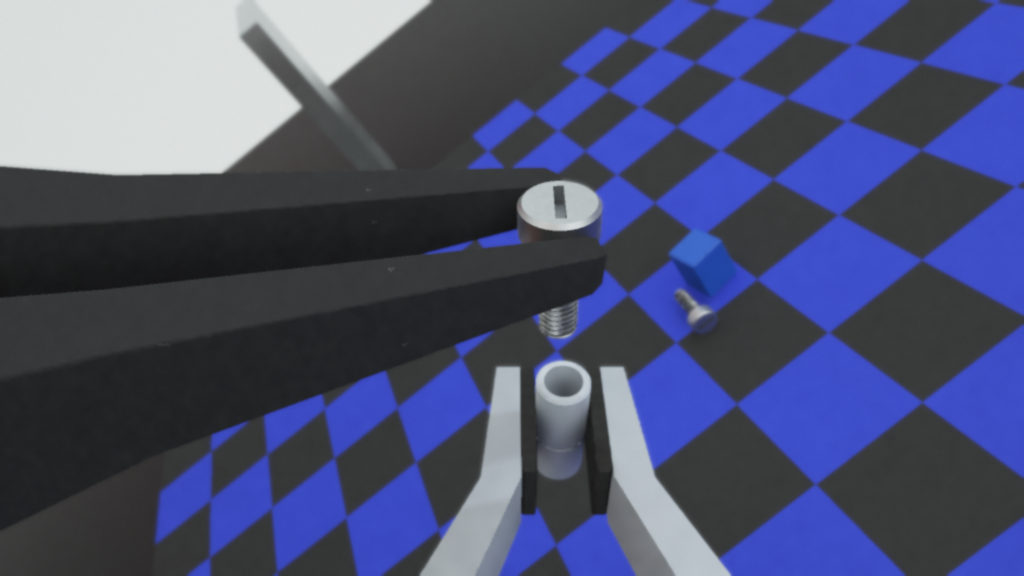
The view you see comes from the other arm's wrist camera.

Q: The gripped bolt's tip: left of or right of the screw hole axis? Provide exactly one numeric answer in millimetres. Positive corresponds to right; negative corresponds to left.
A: -1.5

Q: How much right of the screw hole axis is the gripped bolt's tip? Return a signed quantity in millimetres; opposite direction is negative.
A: -1.5

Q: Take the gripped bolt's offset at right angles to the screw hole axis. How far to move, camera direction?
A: 1.5 mm toward the camera.

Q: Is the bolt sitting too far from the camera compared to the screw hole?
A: Yes

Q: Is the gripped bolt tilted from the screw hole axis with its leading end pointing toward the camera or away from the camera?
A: toward

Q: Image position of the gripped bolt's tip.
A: [558, 326]

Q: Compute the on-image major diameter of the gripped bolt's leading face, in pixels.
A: 38 px

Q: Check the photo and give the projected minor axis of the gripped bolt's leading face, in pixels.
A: 26 px

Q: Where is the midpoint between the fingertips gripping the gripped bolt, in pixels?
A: [578, 225]

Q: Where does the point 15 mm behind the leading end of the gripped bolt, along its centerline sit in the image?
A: [559, 248]

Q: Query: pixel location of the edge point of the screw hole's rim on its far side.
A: [564, 365]

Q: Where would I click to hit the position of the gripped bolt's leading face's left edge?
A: [539, 325]

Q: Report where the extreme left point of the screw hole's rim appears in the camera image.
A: [543, 379]

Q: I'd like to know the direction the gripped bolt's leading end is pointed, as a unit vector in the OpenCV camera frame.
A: [0.03, 0.76, 0.65]

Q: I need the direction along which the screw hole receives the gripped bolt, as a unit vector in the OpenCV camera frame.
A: [0.00, 0.70, 0.71]

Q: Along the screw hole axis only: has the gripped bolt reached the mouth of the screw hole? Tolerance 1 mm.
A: no

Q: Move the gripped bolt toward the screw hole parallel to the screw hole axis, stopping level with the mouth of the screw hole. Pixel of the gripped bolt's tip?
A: [554, 372]

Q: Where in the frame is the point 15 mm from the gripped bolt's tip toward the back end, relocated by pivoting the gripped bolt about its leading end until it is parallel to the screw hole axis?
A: [562, 254]
